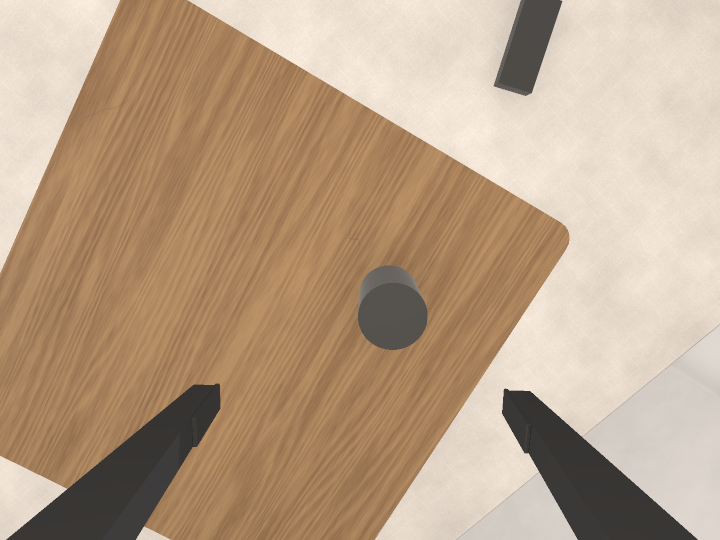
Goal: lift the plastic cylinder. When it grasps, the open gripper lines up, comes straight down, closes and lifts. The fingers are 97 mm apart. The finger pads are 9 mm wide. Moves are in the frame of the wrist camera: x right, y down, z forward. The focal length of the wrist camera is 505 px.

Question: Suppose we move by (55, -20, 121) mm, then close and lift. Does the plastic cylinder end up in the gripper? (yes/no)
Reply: no
